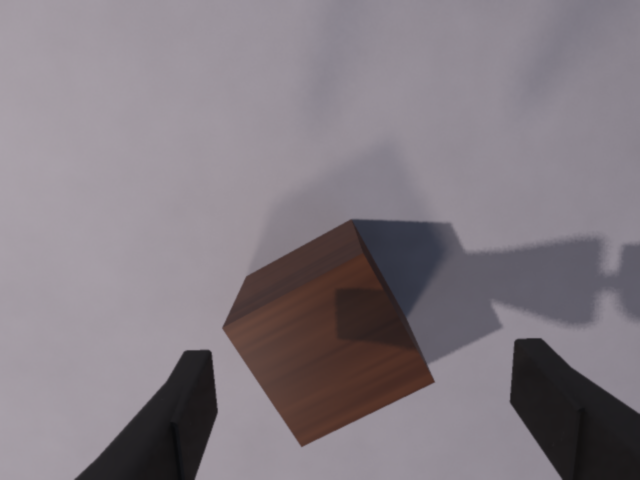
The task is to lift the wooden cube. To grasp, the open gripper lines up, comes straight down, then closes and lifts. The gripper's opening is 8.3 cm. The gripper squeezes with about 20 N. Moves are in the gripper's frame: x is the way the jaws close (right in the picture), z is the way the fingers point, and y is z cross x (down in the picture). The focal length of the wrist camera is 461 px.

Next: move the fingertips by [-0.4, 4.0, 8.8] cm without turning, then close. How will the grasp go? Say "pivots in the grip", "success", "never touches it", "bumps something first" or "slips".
success

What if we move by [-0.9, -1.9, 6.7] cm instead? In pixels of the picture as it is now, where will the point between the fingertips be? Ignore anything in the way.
[324, 249]
